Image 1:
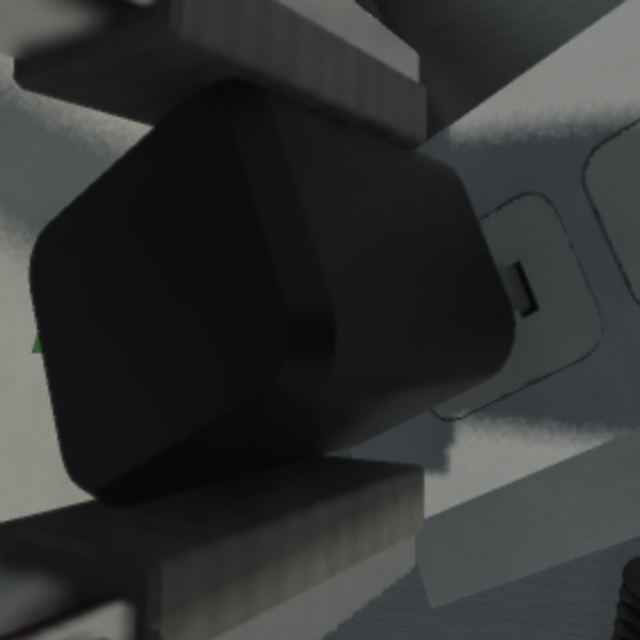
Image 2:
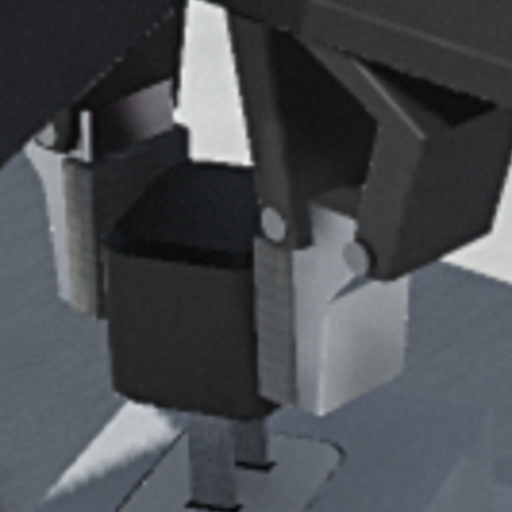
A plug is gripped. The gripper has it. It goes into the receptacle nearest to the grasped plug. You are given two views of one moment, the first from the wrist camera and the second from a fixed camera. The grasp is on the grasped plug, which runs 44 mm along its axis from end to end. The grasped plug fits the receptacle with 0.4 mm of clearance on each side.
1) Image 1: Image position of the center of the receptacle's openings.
(487, 308)
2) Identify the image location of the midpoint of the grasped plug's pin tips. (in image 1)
(486, 308)
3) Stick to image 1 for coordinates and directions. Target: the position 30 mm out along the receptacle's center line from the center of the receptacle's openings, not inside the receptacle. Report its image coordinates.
(311, 302)
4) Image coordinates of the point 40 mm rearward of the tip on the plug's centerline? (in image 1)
(202, 299)
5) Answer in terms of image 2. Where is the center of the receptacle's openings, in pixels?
(231, 484)
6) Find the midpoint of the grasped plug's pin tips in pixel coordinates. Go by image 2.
(231, 483)
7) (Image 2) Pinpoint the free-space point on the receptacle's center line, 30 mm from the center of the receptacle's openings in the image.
(222, 298)
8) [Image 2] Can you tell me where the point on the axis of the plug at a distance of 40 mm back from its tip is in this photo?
(219, 232)
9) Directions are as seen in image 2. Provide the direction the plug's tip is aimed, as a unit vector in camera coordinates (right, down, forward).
[0.03, 0.91, 0.41]
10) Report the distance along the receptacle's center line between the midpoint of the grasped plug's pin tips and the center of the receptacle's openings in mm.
0 mm
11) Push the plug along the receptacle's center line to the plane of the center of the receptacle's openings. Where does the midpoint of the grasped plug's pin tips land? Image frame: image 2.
(231, 484)
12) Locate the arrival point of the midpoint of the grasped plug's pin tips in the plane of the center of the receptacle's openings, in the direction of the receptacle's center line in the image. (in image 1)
(486, 308)
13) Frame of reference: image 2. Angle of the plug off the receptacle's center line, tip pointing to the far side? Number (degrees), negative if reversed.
0.0
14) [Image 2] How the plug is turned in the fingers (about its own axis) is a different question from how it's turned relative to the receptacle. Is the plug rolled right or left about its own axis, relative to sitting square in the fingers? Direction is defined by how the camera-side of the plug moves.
right
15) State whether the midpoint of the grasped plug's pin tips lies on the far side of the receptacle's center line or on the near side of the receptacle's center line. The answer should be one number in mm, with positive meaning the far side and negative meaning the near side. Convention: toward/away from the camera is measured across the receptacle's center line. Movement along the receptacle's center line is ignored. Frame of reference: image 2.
0
